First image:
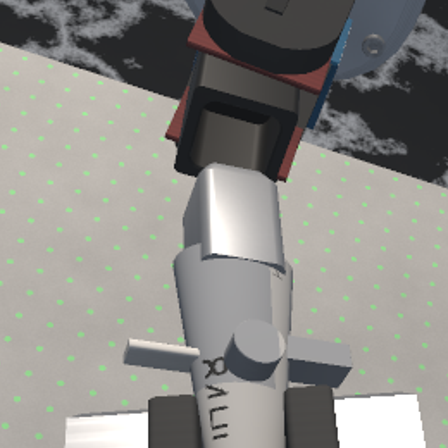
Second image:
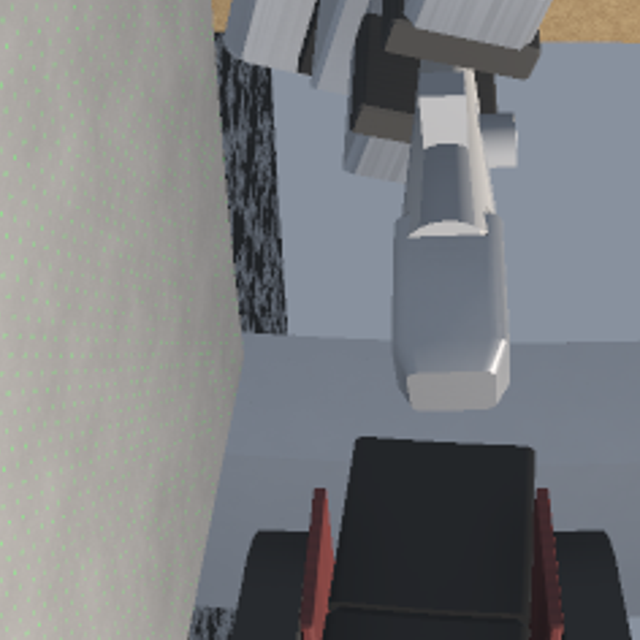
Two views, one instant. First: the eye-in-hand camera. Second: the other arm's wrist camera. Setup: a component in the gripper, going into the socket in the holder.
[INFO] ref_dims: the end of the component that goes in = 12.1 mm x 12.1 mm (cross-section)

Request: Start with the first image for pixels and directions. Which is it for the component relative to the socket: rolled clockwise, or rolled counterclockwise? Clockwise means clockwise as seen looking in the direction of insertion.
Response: clockwise
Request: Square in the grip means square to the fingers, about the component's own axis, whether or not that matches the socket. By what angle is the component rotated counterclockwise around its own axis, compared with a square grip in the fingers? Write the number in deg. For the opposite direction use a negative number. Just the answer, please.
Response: -20
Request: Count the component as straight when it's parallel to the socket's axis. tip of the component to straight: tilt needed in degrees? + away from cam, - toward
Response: +6°
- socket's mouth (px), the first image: (234, 143)
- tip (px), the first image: (228, 189)
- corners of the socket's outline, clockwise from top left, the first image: (205, 99), (283, 121), (261, 184), (187, 164)
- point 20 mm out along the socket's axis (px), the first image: (224, 224)
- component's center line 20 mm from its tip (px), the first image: (234, 291)
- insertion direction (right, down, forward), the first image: [0.07, -0.77, 0.64]
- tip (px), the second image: (452, 392)
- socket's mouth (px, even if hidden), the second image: (444, 486)
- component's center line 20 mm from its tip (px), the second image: (449, 239)
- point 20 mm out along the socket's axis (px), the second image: (459, 331)
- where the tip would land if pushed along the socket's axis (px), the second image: (443, 486)
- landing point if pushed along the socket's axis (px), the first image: (234, 143)
